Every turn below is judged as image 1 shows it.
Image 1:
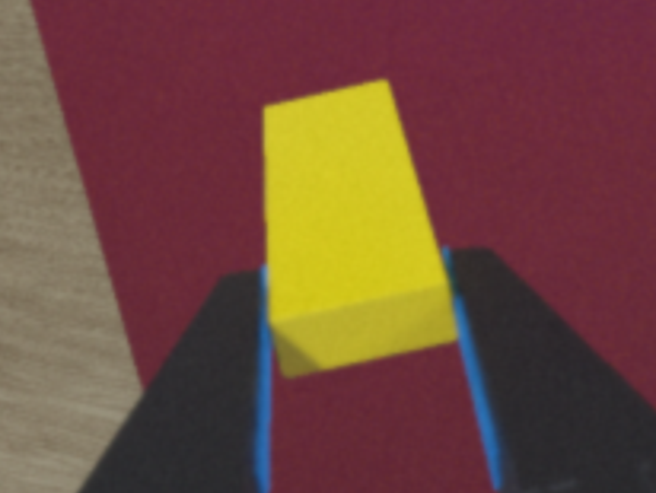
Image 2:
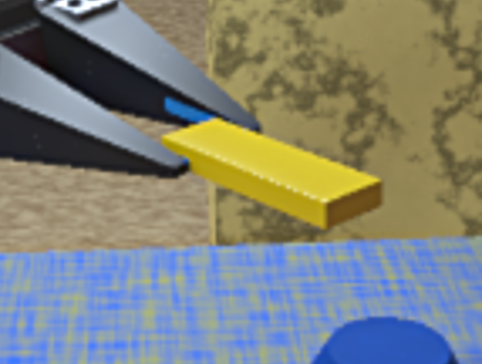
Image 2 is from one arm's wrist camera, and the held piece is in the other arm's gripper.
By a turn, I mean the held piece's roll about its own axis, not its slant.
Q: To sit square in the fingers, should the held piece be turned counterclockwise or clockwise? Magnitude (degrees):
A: Clockwise, 6°

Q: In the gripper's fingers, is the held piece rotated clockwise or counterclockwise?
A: Counterclockwise

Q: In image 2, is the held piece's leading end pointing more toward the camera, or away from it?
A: Toward
